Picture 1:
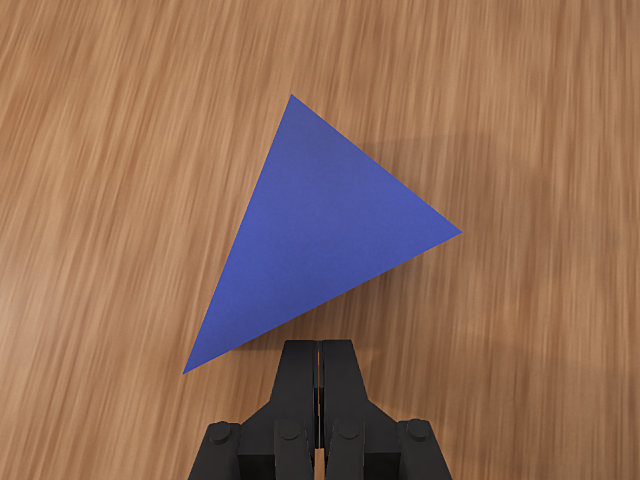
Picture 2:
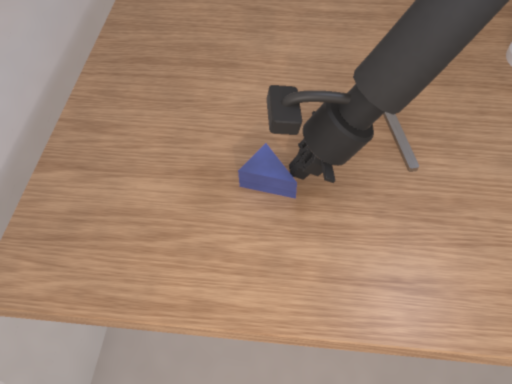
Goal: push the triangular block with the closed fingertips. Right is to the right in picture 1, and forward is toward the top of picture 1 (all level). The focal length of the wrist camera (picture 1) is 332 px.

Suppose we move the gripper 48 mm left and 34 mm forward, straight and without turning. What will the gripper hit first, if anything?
The triangular block

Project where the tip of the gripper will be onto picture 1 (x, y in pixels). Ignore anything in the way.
(177, 265)
